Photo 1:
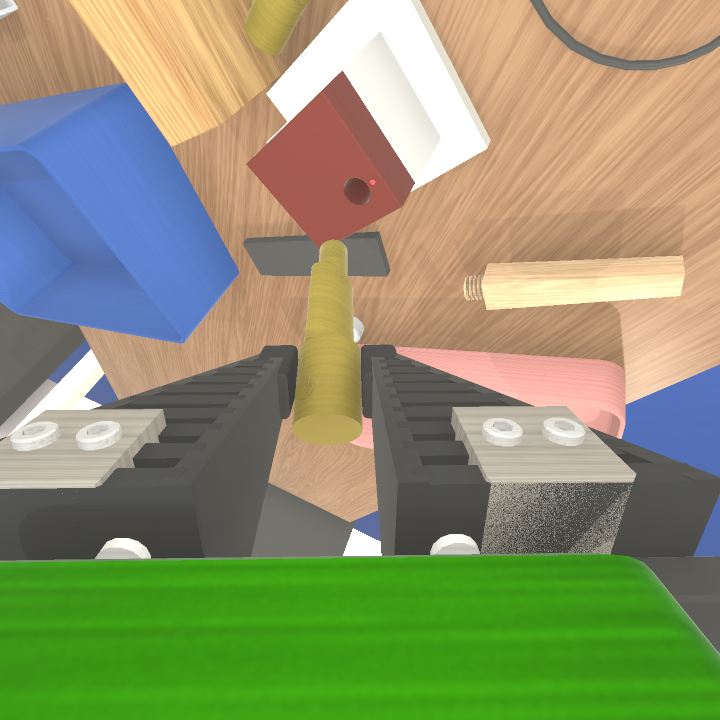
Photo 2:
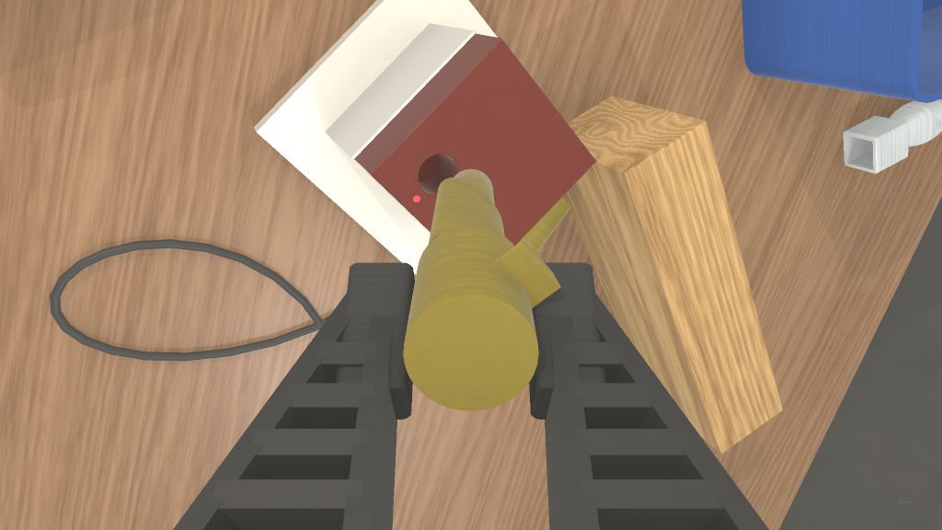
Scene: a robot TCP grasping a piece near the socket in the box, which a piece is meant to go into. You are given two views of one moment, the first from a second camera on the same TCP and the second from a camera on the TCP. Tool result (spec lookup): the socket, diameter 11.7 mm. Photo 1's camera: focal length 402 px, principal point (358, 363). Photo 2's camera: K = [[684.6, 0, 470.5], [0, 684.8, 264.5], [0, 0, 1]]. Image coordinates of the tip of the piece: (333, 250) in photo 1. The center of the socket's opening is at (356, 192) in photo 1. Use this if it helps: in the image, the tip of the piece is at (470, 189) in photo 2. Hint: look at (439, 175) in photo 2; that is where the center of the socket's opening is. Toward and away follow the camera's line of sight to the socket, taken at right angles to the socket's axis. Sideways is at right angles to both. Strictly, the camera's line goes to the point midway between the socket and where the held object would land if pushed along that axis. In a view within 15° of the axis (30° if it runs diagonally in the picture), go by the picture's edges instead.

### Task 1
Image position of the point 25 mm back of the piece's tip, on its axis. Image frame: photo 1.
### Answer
(331, 299)
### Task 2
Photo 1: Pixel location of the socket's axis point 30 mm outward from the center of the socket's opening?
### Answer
(326, 236)
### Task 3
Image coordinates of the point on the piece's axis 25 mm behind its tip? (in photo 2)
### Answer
(470, 228)
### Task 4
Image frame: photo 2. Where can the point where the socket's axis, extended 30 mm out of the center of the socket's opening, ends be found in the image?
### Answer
(480, 206)
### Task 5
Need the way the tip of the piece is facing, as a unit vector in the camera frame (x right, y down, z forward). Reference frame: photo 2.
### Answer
[0.00, -0.41, 0.91]
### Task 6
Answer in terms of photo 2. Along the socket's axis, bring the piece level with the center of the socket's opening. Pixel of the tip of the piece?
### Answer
(428, 159)
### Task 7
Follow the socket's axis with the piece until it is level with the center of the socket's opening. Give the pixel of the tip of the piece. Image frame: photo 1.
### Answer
(363, 204)
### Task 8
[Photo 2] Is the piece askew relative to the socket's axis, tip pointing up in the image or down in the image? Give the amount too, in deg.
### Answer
1° up
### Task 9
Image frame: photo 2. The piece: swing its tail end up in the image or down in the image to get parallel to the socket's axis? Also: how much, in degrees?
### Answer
1° up
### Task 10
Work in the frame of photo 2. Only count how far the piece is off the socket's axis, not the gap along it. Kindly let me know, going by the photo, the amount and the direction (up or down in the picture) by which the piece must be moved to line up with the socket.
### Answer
Down, 5 mm
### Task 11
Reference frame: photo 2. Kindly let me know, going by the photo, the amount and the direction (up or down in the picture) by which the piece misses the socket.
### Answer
Up, 5 mm
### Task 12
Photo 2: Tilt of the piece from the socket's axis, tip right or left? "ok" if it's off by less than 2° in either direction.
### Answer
Right
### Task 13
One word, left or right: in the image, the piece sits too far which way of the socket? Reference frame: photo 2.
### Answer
left
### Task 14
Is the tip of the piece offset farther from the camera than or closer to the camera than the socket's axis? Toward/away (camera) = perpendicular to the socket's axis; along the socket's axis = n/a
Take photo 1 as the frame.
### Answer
Farther
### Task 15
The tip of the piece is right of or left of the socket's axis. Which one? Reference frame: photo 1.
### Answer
Right
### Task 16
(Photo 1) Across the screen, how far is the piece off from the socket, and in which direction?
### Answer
5 mm to the right
